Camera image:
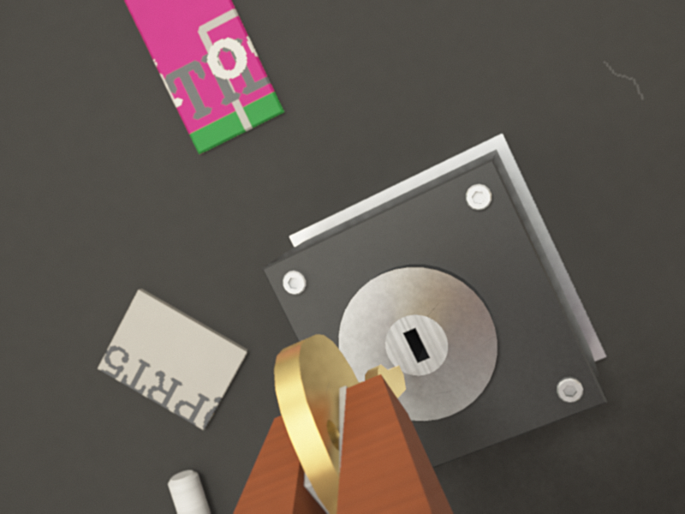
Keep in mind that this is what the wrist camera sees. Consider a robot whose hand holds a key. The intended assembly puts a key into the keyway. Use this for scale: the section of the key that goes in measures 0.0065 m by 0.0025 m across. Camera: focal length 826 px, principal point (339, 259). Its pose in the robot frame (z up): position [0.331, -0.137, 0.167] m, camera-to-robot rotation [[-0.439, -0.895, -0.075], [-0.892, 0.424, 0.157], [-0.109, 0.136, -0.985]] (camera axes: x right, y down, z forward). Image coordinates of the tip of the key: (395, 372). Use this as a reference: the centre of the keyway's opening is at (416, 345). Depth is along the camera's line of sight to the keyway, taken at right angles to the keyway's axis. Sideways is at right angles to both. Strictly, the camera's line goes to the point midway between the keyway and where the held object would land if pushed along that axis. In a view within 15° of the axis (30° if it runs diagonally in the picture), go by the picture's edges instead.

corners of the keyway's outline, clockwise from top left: (402, 332), (415, 327), (430, 357), (417, 363)
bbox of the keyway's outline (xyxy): [402, 327, 430, 363]
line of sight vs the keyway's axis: 18°
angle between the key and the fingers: 33°
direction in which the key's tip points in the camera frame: [0.25, -0.04, 0.97]
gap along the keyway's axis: 13.9 mm
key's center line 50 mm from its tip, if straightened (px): (340, 496)
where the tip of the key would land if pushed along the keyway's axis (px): (404, 350)
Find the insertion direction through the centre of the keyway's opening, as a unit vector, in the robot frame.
[0.00, -0.11, -0.99]
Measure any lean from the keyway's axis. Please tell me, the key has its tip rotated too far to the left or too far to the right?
Too far to the right.
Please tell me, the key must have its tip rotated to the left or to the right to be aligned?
To the left.
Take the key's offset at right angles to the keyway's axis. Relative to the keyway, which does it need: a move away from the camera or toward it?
toward
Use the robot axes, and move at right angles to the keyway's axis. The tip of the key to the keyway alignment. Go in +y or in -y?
-y
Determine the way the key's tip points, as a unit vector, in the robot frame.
[-0.15, -0.08, -0.99]
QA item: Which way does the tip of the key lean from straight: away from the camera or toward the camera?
The tip leans 7° away from the camera.
